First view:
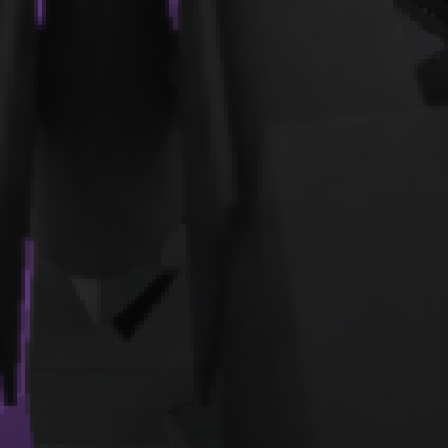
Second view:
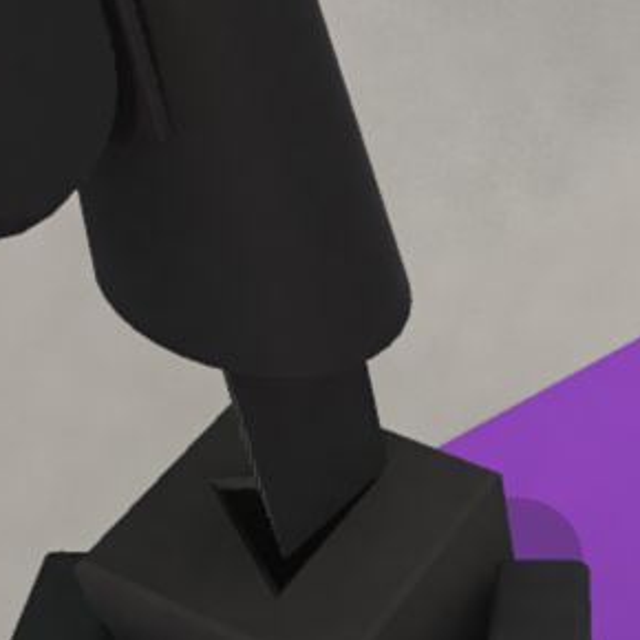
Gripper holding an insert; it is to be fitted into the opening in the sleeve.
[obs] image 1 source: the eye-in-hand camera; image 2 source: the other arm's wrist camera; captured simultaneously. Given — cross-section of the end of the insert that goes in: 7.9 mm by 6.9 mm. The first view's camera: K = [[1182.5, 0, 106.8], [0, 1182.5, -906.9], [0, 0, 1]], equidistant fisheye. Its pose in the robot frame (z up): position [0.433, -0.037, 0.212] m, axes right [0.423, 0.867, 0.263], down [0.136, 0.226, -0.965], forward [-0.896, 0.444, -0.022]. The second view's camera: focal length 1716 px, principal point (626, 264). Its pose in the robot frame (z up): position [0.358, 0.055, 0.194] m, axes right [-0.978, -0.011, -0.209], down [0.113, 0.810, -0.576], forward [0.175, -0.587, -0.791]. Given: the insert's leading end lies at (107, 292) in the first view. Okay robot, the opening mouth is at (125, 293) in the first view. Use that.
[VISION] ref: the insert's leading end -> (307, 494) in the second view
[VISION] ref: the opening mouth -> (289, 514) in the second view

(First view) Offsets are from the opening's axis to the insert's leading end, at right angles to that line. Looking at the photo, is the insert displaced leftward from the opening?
Yes

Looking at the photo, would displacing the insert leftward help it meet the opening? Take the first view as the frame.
No

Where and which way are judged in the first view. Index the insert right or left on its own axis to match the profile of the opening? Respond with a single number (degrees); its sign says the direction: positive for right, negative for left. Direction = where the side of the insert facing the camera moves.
8

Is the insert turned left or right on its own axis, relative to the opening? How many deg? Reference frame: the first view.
8° left
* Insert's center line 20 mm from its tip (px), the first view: (106, 158)
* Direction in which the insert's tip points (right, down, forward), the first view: [0.00, 1.00, -0.01]
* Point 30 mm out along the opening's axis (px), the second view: (157, 41)
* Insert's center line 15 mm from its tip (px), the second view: (252, 286)
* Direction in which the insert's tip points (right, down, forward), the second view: [0.05, 0.75, 0.66]
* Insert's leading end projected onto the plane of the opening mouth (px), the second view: (307, 496)
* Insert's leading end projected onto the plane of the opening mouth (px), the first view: (107, 292)

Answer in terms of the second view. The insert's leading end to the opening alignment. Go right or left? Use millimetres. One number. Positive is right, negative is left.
-1.1
